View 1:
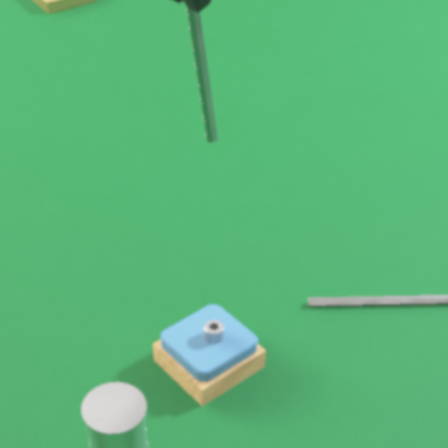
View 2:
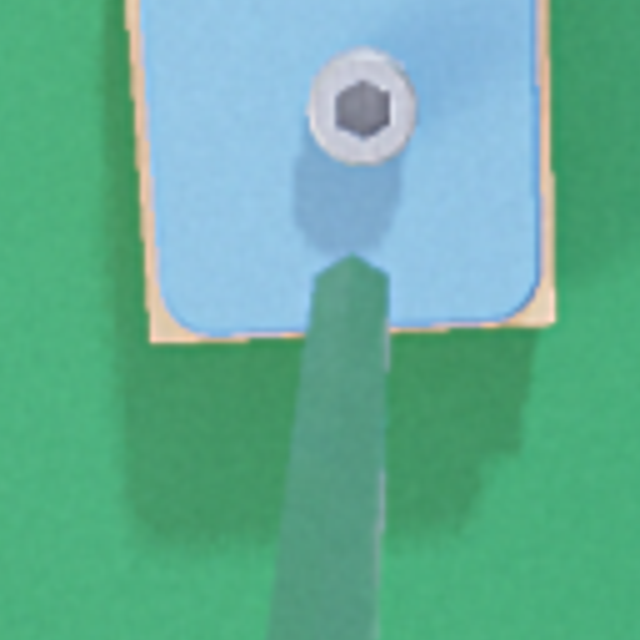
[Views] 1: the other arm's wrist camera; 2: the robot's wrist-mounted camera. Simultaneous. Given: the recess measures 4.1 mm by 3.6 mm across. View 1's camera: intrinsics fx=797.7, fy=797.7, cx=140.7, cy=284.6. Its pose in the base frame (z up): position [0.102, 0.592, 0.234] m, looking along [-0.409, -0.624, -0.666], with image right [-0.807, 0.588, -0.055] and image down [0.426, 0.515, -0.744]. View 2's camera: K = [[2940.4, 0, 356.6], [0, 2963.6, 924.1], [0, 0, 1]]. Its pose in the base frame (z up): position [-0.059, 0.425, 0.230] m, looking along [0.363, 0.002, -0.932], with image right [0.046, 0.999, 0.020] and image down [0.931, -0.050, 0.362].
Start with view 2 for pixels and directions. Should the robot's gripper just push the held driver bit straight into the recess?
No. Tilt the held driver bit's rear end 3° right and 7° up in the image, pivoting on its leading end. Shift the held driver bit 2.2 mm right. Then push it straight in.
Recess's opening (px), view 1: [214, 326]
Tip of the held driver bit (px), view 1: [212, 139]
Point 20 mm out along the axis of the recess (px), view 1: [214, 286]
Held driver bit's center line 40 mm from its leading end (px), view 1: [194, 20]
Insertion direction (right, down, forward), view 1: [0.06, 0.74, 0.67]
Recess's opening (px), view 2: [363, 110]
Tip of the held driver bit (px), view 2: [352, 295]
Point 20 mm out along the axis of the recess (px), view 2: [370, 144]
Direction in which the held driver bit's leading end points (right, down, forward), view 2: [0.02, -0.48, 0.88]
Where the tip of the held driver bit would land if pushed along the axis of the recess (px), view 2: [331, 103]
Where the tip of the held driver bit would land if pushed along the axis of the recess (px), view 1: [211, 322]
